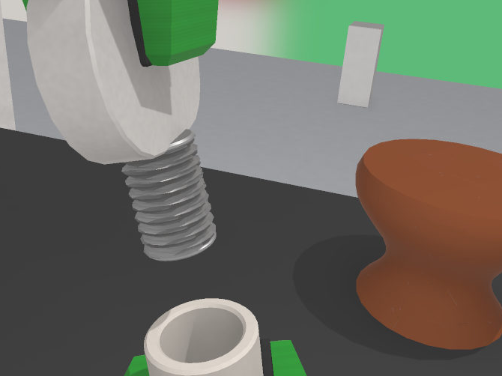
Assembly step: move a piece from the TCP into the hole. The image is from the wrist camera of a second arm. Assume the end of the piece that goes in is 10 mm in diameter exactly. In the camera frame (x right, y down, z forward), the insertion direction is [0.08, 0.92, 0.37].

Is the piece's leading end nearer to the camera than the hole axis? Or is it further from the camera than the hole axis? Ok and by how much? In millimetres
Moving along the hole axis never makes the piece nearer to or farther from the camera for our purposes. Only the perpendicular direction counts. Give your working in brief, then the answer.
Tip at [181, 243], hole at [201, 330]
Gap along the axis ≈ 9.5 mm
Pushed straight in, it lands at [190, 302]
Its miss has a component of 29.7 px further from the camera
Scale that way ≈ 4.49 px/mm
Offset = 29.7 / 4.49 = 6.6 mm
=> further, 6.6 mm
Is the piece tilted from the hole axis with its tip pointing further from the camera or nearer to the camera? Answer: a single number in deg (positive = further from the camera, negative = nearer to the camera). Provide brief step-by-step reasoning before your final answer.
Tip at [181, 243]
20 mm back along its center line: [145, 97]
If it were straight, that would be at [158, 96]
The difference has a component of 1.9 px further from the camera
At about 1.69 px/mm, that's 1.9 / 1.69 = 1.1 mm
Its rear end leans asin(1.1 / 20) = 3° that way, so its tip points nearer to the camera
=> -3
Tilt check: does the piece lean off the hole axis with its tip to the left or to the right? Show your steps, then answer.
Tip at [181, 243]
20 mm back along its center line: [145, 97]
If it were straight, that would be at [158, 96]
The difference has a component of 13.1 px to the left
At about 8.52 px/mm, that's 13.1 / 8.52 = 1.5 mm
Its rear end leans asin(1.5 / 20) = 4° that way, so its tip points to the right
=> right
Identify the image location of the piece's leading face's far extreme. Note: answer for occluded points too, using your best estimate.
[179, 229]
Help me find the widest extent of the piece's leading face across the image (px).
73 px
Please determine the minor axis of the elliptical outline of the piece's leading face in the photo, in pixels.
30 px
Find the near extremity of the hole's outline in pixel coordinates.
[206, 359]
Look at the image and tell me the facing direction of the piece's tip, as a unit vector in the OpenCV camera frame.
[0.16, 0.93, 0.34]
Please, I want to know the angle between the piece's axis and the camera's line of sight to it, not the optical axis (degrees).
65°
